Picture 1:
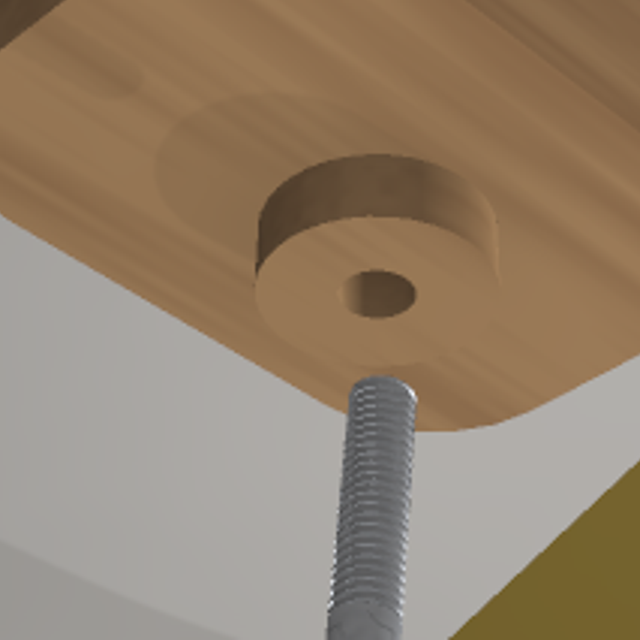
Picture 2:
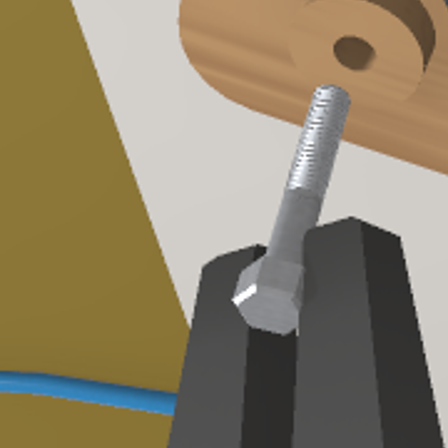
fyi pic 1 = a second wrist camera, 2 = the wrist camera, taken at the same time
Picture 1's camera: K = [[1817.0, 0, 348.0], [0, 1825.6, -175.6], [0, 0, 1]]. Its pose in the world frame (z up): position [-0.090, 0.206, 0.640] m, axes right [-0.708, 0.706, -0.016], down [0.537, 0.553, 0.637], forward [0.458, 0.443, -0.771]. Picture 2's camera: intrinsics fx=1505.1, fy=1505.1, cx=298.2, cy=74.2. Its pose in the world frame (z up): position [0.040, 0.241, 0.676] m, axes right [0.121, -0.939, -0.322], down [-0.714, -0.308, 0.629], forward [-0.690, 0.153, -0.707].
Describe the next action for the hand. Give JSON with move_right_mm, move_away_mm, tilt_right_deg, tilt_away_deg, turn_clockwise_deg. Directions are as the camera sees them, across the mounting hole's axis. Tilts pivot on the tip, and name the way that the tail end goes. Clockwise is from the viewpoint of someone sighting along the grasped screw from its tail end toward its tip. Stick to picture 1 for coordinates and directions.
{"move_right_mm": -0.3, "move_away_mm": 0.0, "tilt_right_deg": 4, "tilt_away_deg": 6, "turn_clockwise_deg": 0}
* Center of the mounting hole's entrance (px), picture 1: [377, 294]
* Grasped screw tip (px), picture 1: [383, 395]
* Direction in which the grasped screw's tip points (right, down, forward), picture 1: [0.08, -0.55, 0.83]
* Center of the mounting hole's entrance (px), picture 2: [355, 53]
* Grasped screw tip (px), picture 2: [332, 97]
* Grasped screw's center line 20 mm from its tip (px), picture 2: [273, 301]
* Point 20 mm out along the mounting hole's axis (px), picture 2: [270, 231]
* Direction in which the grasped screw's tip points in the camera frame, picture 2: [0.21, -0.68, 0.70]
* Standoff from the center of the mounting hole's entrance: 5 mm
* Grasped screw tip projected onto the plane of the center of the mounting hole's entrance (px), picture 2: [352, 54]
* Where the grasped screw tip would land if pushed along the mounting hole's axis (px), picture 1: [383, 294]
